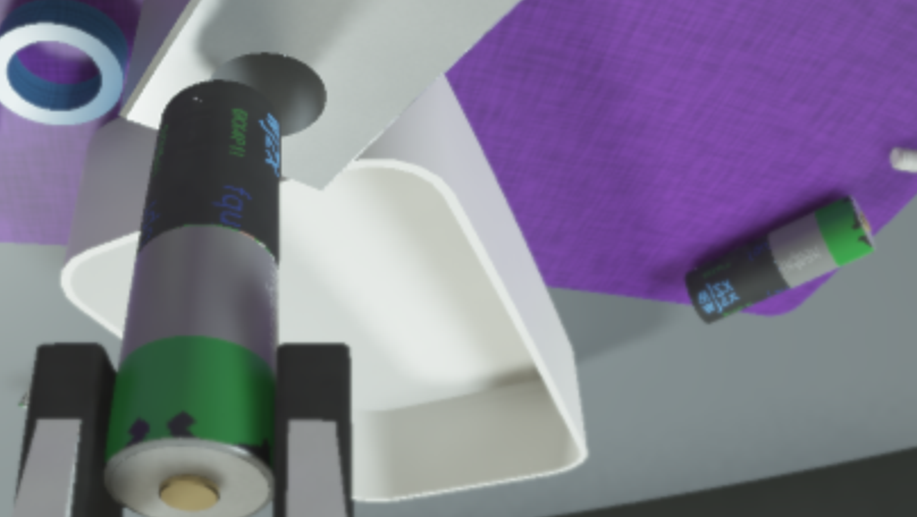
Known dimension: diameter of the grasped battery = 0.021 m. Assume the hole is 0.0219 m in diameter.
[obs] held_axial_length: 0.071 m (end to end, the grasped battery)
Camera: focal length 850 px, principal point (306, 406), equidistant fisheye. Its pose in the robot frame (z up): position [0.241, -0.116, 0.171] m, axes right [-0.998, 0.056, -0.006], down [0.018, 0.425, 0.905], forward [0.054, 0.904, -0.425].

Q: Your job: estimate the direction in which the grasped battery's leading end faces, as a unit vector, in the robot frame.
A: [0.03, 0.17, -0.99]

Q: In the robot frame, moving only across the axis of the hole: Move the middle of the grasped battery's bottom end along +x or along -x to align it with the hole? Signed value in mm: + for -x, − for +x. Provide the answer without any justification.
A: +7

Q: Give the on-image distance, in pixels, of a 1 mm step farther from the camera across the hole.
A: 3.9

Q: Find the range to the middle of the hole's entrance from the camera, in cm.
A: 15.6 cm

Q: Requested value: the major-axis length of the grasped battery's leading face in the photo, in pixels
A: 121 px

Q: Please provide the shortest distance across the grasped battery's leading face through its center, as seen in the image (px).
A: 96 px

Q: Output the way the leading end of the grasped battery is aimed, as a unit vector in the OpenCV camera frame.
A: [-0.01, -0.82, 0.57]

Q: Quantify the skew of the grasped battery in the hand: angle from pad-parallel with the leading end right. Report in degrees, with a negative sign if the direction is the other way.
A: -1

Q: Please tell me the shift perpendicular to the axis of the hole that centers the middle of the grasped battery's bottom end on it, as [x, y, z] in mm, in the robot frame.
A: [-7.3, 2.0, 0.0]

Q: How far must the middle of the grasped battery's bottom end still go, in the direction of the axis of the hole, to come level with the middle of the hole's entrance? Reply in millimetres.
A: 9 mm

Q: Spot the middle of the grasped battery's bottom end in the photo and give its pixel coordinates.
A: (220, 128)

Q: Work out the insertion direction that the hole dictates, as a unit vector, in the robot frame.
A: [0.00, 0.00, -1.00]

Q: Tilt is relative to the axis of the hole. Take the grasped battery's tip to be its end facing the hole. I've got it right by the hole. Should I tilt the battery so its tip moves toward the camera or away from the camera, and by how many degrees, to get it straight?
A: Tip toward the camera, 10°

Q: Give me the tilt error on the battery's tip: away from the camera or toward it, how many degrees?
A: Away from the camera, 10°

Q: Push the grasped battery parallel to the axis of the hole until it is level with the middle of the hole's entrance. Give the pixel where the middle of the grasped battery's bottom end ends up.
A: (224, 91)

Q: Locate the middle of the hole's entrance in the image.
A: (265, 97)

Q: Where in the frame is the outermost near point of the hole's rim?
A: (270, 52)
